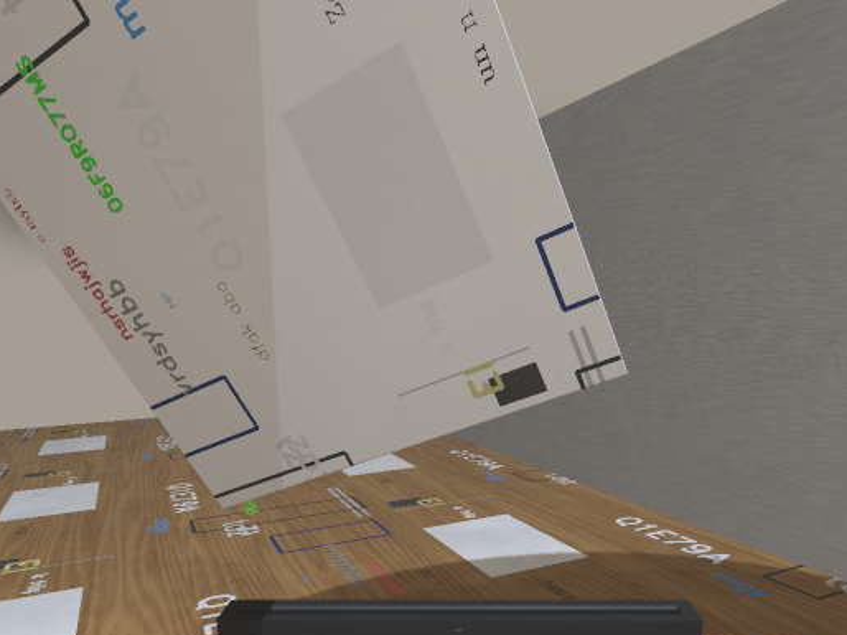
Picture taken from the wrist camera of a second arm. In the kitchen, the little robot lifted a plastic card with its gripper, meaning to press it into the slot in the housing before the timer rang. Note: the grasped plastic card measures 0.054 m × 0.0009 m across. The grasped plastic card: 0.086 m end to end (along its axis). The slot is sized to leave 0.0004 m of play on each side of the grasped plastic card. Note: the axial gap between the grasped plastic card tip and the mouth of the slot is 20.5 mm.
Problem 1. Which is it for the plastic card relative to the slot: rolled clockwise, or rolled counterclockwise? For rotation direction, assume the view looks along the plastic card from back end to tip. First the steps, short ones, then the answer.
Across its tip, its midline runs from [233, 505] to [613, 377]
Matched to the slot, that would run from [212, 533] to [606, 356]
So it's rolled about 15° clockwise
=> Clockwise
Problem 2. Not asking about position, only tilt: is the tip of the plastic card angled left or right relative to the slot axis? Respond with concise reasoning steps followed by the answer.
Tip at [399, 449]
30 mm back along its center line: [258, 193]
If it were straight, that would be at [392, 167]
The difference has a component of 128.4 px left
At about 10.0 px/mm, that's 128.4 / 10.0 = 12.8 mm
Its back end leans asin(12.8 / 30) = 25° that way, so its tip points right
=> Right
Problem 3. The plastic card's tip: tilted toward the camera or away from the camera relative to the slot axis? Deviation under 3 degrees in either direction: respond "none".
Away
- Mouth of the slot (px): [459, 610]
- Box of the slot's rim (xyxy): [243, 607, 676, 613]
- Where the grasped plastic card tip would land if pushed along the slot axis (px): [403, 611]
